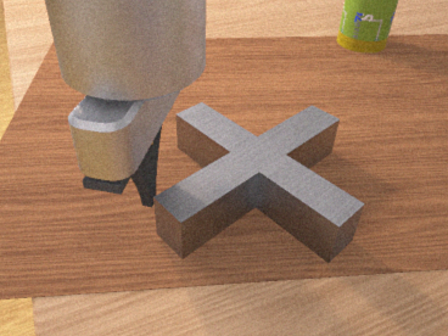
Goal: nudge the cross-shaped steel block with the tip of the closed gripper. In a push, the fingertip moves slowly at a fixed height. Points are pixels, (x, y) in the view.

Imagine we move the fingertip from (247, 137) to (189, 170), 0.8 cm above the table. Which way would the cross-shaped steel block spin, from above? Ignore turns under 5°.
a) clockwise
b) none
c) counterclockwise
c
